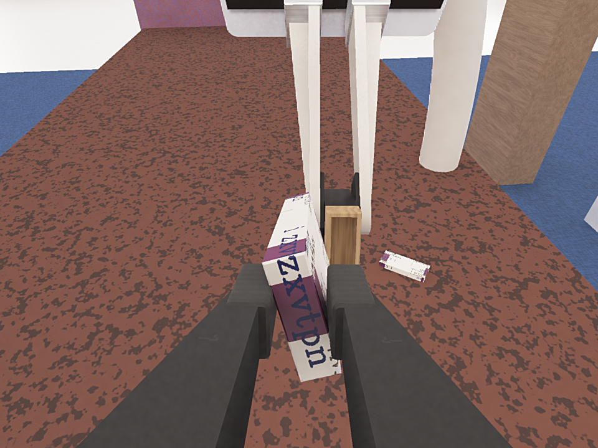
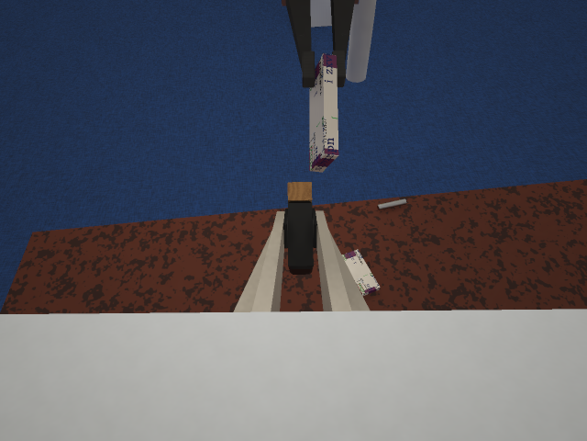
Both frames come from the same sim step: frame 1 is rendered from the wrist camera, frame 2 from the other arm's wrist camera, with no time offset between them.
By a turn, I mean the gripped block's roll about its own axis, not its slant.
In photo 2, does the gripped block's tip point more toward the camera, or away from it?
toward
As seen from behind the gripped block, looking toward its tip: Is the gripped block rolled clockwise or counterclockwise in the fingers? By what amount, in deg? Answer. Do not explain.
counterclockwise, 16 degrees
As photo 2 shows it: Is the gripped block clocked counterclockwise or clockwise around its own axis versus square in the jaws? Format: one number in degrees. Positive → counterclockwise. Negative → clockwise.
-16
